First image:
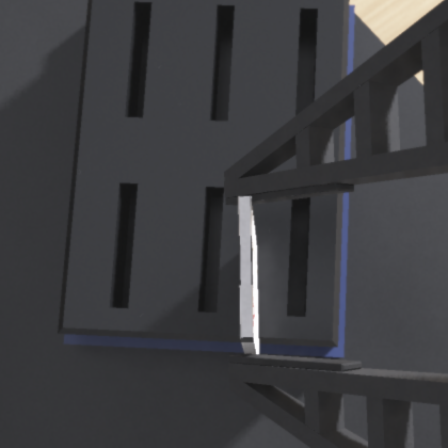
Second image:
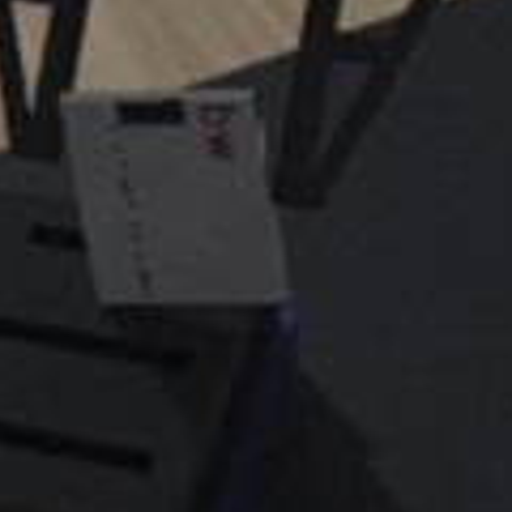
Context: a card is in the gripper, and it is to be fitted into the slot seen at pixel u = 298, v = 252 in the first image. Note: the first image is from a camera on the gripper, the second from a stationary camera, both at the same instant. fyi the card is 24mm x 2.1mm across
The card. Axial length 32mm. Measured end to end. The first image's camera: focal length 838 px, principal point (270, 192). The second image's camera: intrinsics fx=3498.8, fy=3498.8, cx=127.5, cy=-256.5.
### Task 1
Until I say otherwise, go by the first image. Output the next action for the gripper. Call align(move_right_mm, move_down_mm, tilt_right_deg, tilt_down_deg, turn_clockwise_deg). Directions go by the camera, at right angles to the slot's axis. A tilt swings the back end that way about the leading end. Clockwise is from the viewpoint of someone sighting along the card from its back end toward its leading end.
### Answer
align(9.3, -10.6, 0, 9, 4)
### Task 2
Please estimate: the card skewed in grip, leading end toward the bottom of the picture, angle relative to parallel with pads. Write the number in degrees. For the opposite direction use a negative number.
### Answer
14
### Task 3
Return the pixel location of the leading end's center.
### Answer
(252, 304)
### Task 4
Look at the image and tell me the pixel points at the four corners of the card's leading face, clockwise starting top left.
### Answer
(246, 247), (256, 246), (259, 365), (248, 366)
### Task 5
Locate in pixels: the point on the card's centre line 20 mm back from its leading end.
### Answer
(248, 281)
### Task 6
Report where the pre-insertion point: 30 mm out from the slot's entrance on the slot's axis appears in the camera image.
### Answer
(301, 234)
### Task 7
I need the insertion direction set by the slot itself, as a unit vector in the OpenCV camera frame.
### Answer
[0.02, 0.18, 0.98]
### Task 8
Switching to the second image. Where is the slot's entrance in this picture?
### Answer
(126, 250)
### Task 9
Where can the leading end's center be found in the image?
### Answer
(193, 298)
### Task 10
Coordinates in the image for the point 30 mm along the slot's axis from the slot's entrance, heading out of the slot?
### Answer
(127, 65)
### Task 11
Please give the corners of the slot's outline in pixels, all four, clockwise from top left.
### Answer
(33, 222), (227, 258), (220, 277), (25, 242)
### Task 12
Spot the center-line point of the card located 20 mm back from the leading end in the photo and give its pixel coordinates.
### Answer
(171, 173)
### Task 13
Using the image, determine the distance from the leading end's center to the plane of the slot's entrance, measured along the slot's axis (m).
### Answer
0.0020
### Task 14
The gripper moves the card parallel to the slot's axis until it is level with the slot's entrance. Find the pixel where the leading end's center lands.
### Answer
(193, 311)
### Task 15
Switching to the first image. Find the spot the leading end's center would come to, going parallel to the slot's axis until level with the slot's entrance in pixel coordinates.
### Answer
(252, 305)
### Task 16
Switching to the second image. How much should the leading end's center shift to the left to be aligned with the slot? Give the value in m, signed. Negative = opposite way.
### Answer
0.0086
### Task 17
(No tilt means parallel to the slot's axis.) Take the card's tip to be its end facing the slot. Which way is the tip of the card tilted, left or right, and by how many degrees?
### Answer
Right, 9 degrees
